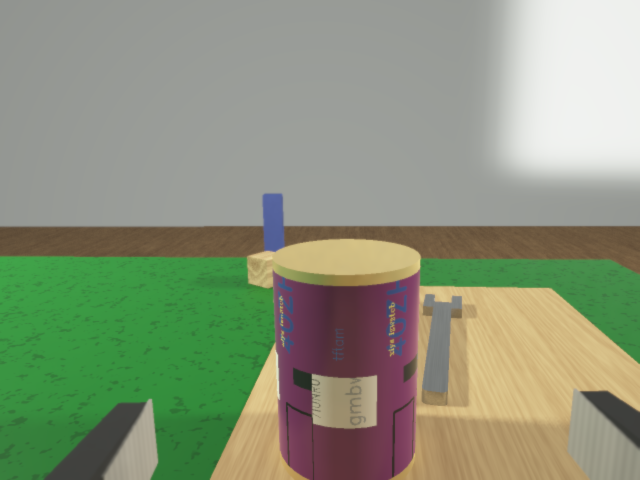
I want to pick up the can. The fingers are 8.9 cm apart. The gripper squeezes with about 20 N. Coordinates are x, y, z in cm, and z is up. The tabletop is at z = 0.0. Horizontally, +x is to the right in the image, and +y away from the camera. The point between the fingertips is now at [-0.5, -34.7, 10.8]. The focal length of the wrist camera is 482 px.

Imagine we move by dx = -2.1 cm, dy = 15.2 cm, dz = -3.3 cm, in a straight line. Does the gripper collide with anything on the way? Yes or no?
Yes

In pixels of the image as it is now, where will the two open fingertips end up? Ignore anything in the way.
[217, 317] and [383, 313]

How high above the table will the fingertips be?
7.5 cm

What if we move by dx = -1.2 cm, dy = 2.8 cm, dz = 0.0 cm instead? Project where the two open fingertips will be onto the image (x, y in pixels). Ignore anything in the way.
[147, 369] and [474, 361]

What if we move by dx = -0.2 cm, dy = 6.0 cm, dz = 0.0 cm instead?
[209, 324] and [475, 318]

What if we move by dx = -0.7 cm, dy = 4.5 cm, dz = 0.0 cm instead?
[180, 342] and [471, 335]

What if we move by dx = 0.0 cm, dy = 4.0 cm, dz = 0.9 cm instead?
[198, 321] and [502, 314]

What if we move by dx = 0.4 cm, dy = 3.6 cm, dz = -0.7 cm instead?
[212, 376] and [518, 369]

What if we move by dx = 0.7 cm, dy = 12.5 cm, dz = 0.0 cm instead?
[259, 270] and [449, 266]
